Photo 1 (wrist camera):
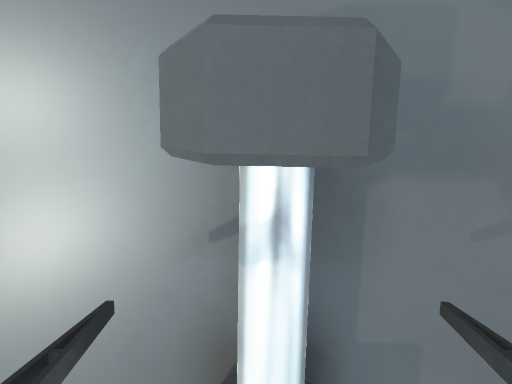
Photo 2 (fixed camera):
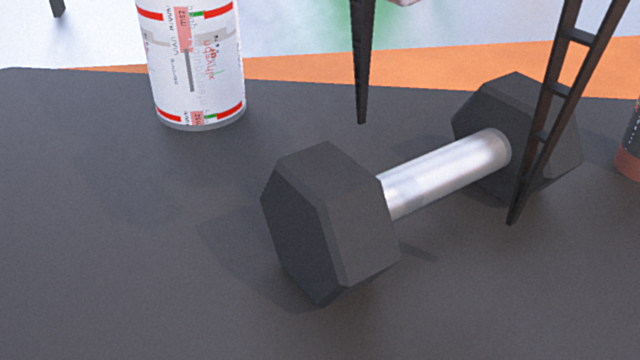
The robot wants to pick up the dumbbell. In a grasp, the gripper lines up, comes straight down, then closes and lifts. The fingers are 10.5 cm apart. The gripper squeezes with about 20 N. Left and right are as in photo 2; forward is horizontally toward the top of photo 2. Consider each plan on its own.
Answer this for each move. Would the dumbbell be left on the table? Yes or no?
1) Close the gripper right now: Yes
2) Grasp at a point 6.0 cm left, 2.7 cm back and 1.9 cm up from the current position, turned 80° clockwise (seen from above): Yes
